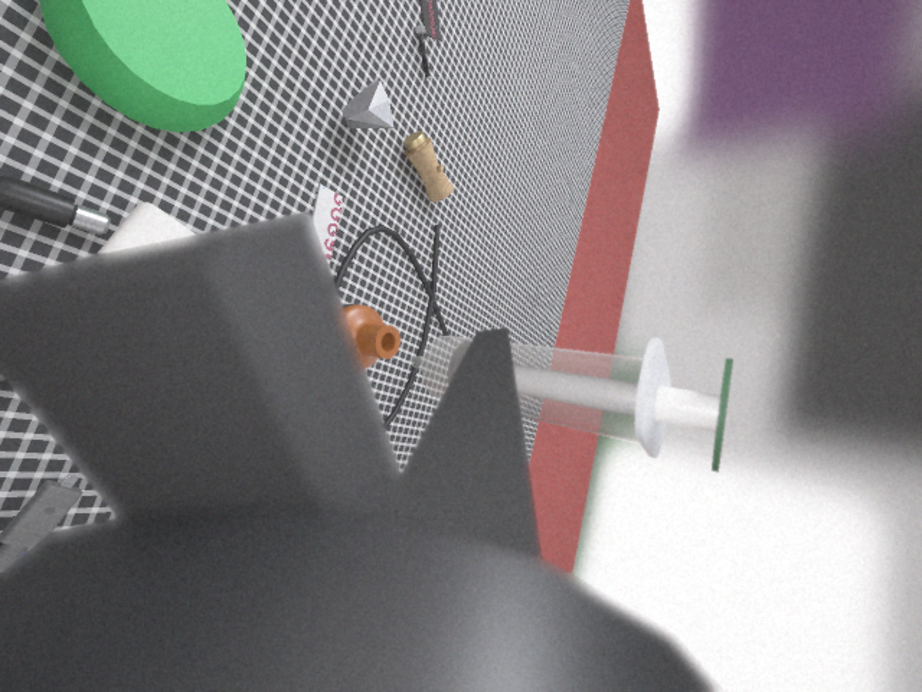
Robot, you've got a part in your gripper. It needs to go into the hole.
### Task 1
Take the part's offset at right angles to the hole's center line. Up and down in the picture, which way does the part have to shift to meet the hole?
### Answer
Up
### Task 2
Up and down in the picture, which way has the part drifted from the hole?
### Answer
Down
